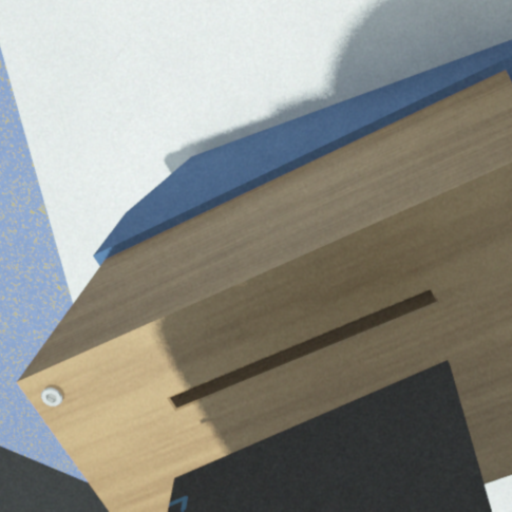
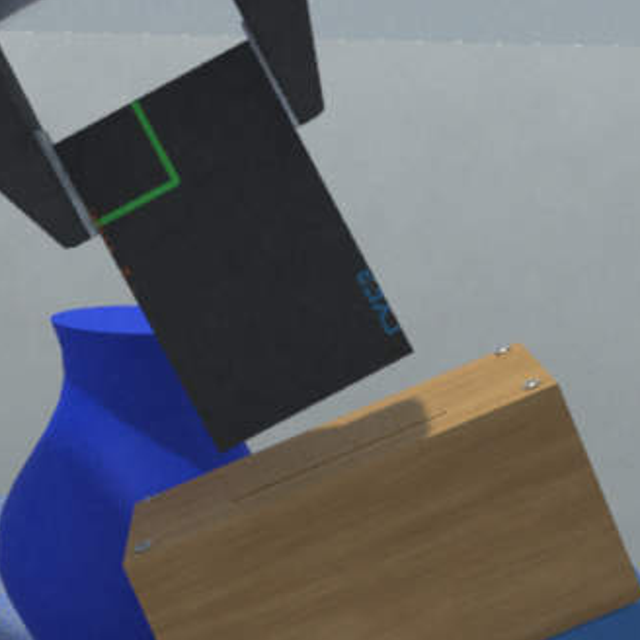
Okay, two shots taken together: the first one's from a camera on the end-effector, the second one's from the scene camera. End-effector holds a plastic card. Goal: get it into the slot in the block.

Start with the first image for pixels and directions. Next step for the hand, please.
Tilt the plastic card's tail end 6 degrees left, pivoting on its tip. Move the plastic card 4 mm left and 5 mm toward the camera. Then guide it straight in.
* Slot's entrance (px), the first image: [297, 352]
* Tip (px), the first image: [308, 421]
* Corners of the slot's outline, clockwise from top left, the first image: [169, 398], [430, 290], [436, 302], [176, 409]
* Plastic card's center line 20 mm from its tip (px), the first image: [308, 500]
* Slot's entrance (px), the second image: [338, 456]
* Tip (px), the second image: [317, 403]
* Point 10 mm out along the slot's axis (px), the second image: [322, 419]
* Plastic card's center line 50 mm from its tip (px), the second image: [220, 223]
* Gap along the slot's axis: 13 mm
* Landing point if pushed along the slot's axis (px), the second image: [337, 450]
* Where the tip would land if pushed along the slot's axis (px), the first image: [314, 381]
